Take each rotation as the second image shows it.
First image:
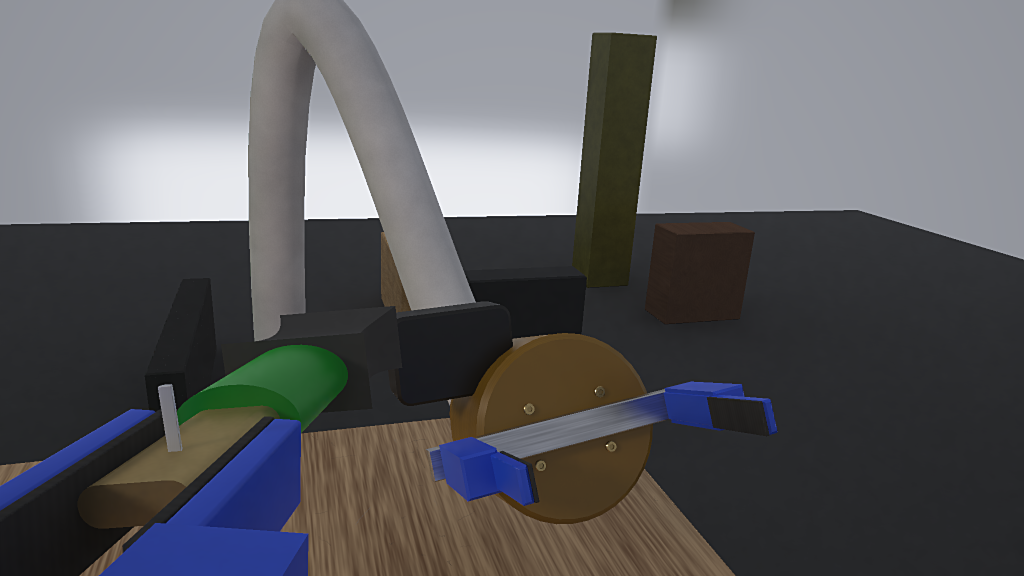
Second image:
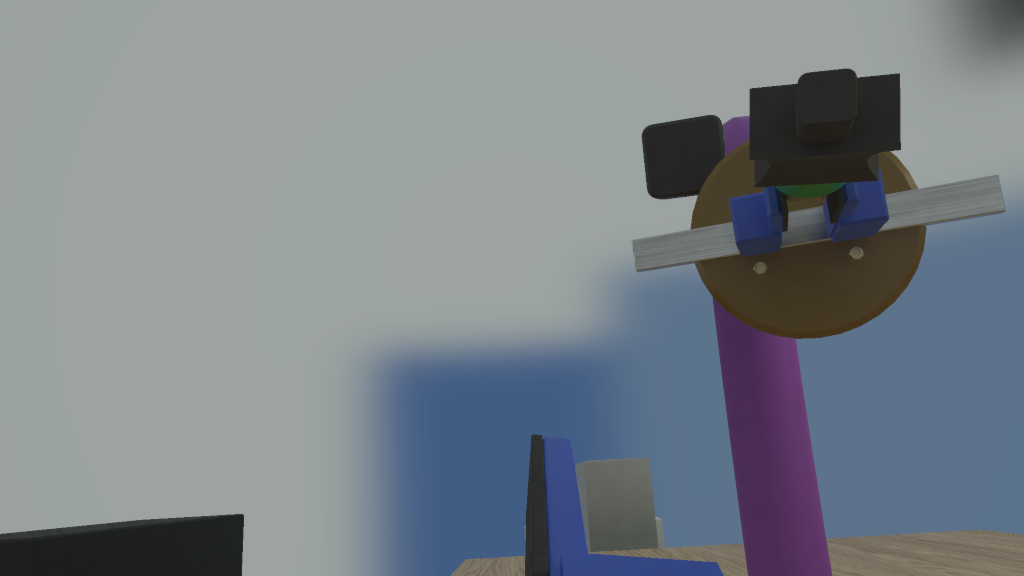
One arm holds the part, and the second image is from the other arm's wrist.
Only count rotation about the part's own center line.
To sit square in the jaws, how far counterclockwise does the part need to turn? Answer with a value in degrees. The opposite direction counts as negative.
8
